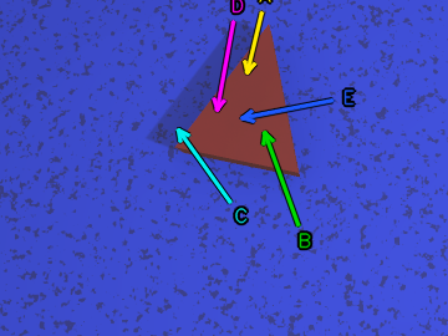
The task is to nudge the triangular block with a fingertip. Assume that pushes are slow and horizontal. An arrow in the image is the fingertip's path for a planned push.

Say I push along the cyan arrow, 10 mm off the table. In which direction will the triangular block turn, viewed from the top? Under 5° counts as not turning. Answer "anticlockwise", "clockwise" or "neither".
clockwise
